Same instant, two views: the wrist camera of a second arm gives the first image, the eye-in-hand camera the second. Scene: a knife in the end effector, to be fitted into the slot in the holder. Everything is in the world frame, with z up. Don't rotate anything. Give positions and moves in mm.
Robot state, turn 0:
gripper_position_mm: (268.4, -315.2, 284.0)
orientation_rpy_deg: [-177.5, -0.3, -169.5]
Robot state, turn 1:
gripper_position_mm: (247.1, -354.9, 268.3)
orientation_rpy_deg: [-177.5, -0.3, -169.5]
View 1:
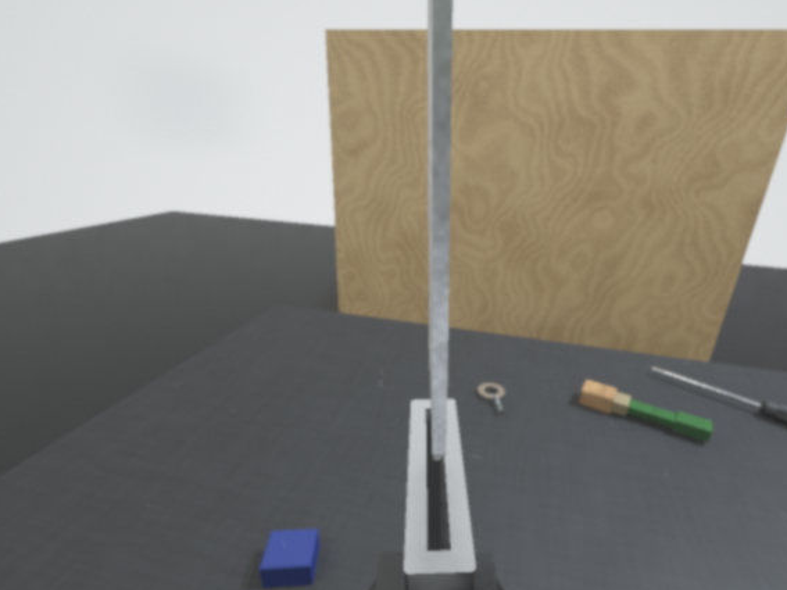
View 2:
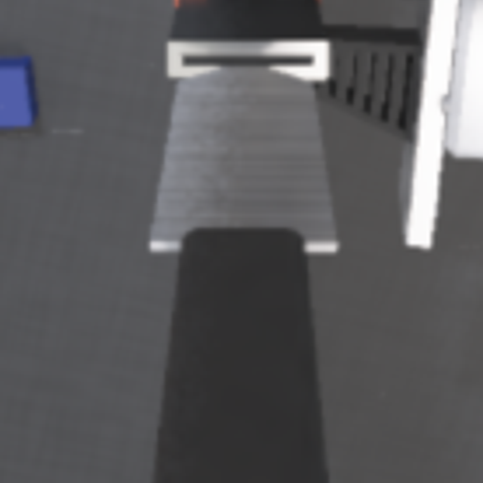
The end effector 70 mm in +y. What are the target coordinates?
(247.1, -284.9, 268.3)
